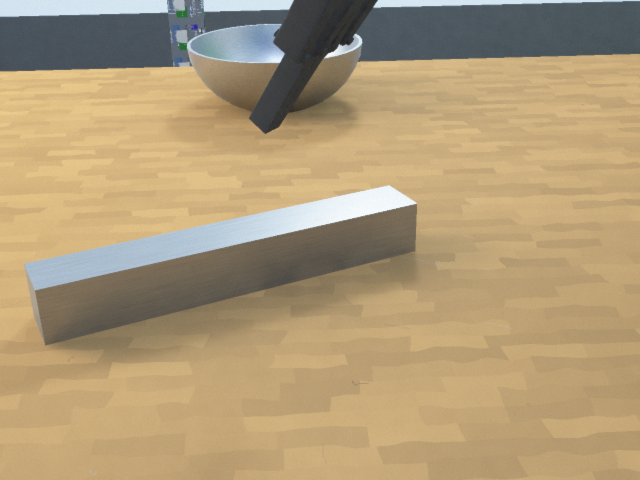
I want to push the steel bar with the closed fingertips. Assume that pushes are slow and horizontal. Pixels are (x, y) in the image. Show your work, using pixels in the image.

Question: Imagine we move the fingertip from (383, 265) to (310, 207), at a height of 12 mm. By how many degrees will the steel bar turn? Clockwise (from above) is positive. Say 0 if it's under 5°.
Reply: Center of mass: (235, 256)
Looking along the push, its line passes 71 mm right of the center of mass.
Pushing on the right turns it counterclockwise.
Answer: -31
